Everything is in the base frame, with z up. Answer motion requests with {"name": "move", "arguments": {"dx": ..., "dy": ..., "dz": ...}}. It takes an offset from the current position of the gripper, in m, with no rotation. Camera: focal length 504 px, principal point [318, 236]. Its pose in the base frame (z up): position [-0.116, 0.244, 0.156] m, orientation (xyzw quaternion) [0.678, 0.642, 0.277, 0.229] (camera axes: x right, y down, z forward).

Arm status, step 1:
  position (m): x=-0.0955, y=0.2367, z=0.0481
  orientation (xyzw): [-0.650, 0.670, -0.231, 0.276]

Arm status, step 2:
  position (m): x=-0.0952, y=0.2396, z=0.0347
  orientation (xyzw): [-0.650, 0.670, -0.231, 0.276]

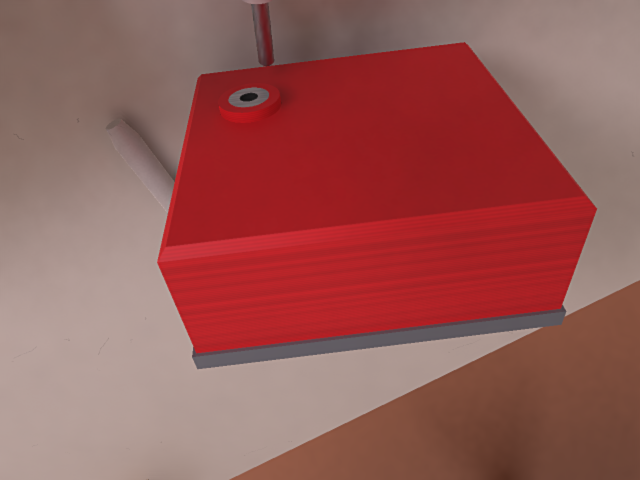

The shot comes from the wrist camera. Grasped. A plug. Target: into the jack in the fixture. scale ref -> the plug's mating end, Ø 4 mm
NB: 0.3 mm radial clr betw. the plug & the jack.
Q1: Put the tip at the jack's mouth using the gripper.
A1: {"name": "move", "arguments": {"dx": 0.0034, "dy": -0.0047, "dz": 0.0114}}
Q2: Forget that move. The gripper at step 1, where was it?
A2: x=-0.0955, y=0.2367, z=0.0481
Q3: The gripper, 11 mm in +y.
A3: {"name": "move", "arguments": {"dx": 0.0000, "dy": 0.0110, "dz": 0.0000}}
